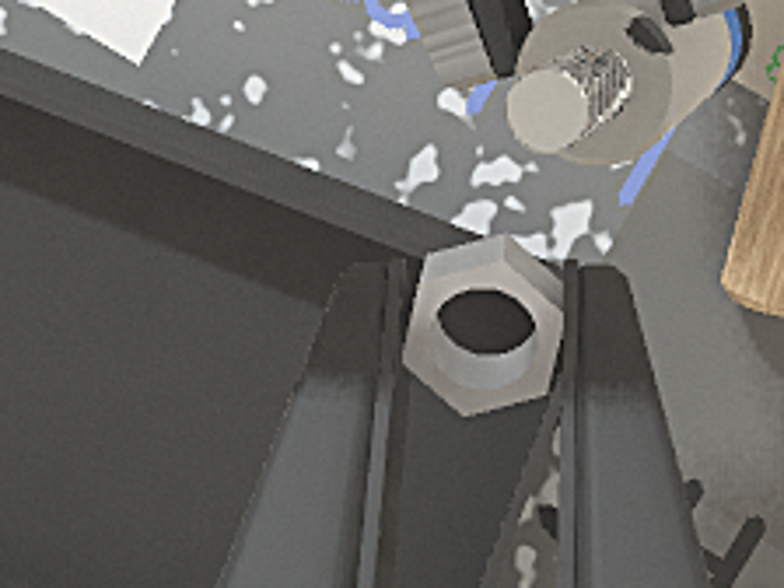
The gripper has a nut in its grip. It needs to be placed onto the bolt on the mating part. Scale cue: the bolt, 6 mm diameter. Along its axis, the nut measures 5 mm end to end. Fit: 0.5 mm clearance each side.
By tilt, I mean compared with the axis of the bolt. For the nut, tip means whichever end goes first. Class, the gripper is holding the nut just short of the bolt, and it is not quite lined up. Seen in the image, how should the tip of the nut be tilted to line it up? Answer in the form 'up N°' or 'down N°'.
down 9°
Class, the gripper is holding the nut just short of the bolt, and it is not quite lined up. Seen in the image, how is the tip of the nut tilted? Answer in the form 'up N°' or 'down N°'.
up 9°
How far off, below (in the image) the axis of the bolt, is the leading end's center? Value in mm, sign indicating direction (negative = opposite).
+13.1
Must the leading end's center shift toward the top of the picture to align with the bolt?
Yes
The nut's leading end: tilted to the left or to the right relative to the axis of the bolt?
Left
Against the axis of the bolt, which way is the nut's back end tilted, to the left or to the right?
Right
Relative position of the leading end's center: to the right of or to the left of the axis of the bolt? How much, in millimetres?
Left, 3.6 mm
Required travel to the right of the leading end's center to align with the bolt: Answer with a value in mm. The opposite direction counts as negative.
+3.6
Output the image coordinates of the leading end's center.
(488, 307)
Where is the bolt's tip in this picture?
(546, 110)
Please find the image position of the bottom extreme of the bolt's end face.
(546, 153)
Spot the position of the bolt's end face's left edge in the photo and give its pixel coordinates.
(504, 109)
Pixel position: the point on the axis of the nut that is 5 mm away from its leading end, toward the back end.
(483, 338)
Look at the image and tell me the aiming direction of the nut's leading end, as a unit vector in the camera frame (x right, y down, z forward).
[0.00, -0.21, 0.98]
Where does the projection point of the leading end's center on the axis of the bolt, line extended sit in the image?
(540, 114)
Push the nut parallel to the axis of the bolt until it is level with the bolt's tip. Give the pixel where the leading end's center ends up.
(494, 301)
